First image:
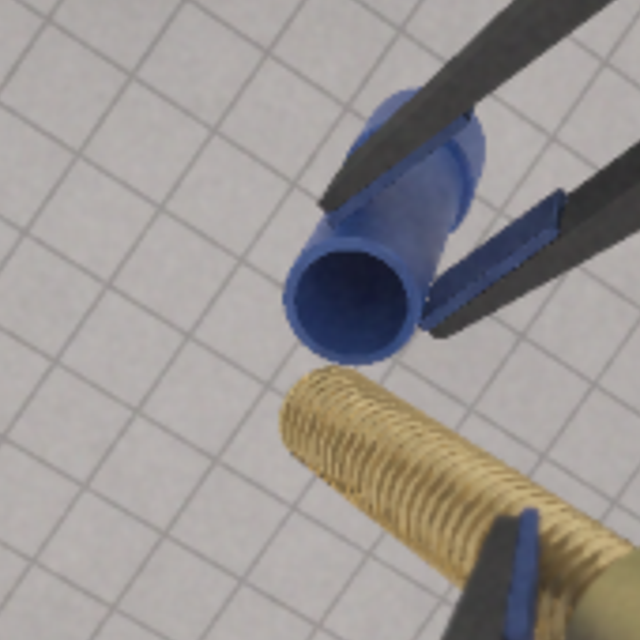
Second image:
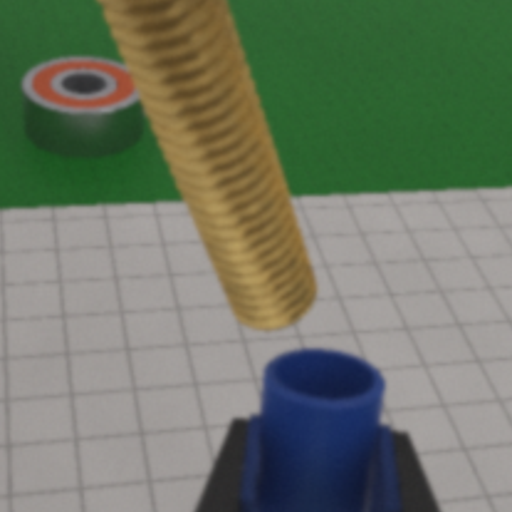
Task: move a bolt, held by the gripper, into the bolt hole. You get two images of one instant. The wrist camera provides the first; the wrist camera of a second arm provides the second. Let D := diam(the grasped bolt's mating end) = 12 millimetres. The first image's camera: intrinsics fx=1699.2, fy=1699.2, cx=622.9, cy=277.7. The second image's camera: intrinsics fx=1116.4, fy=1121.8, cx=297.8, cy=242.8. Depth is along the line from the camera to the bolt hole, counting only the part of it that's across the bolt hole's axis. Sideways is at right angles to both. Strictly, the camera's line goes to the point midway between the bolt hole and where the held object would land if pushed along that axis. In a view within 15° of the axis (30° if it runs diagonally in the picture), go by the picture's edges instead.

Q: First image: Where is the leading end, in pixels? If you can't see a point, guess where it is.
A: (326, 415)
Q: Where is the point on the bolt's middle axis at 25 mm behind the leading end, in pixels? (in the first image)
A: (426, 485)
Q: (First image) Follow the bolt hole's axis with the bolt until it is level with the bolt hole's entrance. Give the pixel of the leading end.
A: (336, 392)
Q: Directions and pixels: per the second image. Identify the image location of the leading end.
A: (274, 296)
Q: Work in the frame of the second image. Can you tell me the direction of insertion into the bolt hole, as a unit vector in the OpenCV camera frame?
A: [-0.09, 0.93, 0.36]
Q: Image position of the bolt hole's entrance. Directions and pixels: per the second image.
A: (324, 374)
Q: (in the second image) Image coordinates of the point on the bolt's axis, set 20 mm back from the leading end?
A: (236, 193)
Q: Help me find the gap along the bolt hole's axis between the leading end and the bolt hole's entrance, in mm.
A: 6.2
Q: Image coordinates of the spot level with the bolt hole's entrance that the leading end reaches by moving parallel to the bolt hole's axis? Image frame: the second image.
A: (270, 339)
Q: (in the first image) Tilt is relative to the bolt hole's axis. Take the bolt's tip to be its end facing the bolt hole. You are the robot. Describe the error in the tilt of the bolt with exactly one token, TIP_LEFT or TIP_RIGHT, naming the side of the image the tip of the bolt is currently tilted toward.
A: TIP_LEFT
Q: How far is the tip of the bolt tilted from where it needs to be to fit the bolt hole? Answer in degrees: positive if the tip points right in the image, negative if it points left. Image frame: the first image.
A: -28°
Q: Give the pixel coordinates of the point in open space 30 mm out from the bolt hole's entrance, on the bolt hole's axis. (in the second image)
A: (350, 143)
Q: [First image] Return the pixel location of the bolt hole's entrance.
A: (351, 303)
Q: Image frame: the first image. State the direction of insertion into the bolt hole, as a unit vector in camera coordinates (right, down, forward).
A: [0.01, -0.33, 0.94]
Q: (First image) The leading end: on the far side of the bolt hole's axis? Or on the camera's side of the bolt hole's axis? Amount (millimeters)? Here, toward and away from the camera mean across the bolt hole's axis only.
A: 10.8 mm to the far side
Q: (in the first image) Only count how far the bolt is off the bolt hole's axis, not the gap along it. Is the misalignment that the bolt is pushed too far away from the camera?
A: Yes
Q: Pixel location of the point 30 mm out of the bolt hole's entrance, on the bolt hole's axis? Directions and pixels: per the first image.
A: (299, 412)
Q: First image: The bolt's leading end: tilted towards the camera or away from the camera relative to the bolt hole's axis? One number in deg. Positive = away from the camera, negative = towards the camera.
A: +20
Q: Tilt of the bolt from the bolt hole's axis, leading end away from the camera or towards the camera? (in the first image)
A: away
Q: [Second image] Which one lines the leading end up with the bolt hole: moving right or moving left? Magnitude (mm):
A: 7.4 mm right
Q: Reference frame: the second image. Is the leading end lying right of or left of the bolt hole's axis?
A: left
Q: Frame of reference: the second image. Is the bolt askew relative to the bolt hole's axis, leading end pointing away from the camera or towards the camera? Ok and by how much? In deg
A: 30° away
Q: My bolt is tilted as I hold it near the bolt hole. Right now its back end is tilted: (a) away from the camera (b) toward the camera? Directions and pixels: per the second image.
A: b
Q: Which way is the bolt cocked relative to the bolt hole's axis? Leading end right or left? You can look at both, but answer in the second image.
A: right
